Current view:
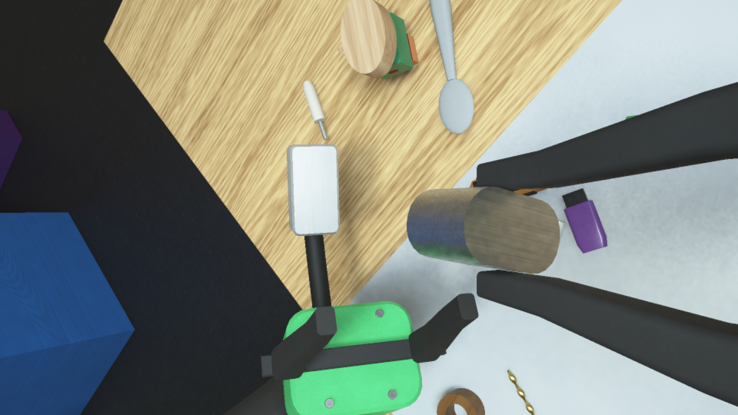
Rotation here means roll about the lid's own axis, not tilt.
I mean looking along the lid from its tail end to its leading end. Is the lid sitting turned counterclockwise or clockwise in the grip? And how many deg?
Clockwise, 11 degrees
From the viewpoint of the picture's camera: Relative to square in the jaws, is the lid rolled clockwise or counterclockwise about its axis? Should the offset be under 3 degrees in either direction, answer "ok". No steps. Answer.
Clockwise
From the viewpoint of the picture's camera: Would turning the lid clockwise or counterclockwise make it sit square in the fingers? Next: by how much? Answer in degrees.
Counterclockwise, 11 degrees
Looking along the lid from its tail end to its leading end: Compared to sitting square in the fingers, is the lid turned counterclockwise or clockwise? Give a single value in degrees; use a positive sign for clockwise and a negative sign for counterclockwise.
11
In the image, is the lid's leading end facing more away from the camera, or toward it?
Away
